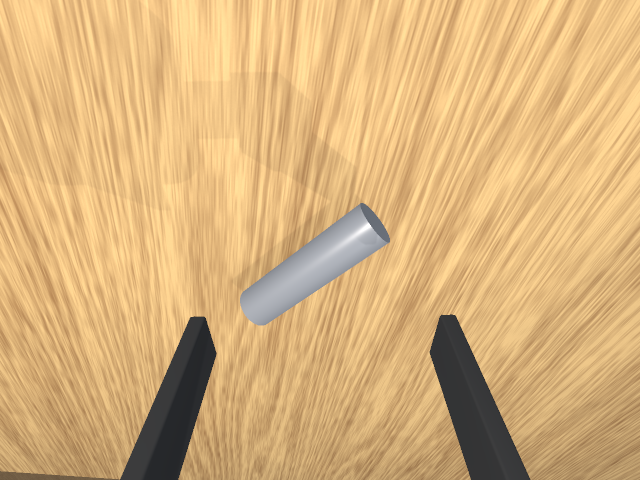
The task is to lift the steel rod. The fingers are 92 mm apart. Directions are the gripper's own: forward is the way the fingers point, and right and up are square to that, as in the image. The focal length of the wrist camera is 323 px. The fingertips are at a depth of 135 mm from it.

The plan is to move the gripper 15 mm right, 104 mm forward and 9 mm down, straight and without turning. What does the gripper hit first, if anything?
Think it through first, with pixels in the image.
Path of the gripper's tip: (322, 332) to (343, 221)
Height above the table: 87 mm to -17 mm
After 89 mm, a finger hits the table at (417, 245).
Answer: The table

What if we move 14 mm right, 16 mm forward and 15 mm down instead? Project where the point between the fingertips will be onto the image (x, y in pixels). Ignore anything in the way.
(352, 325)

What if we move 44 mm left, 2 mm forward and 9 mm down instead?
(222, 343)

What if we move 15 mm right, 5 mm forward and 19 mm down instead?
(355, 352)

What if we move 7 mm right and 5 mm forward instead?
(338, 323)

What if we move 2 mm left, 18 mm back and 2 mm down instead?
(317, 375)

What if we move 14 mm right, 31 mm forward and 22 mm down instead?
(348, 313)

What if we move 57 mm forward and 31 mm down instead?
(322, 292)

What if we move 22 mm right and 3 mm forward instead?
(373, 326)
